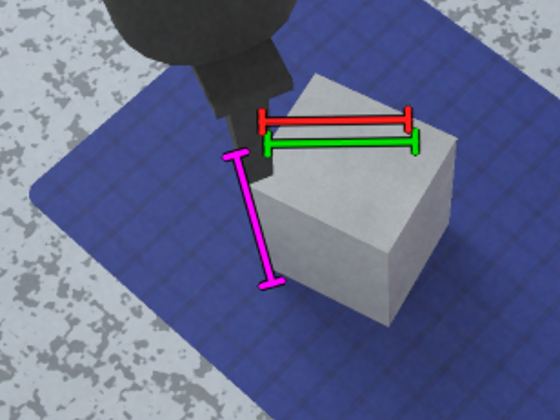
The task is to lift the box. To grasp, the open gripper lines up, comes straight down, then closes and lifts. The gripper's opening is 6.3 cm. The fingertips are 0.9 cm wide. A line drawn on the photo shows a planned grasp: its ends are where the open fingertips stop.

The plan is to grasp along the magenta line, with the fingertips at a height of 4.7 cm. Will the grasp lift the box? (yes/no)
no
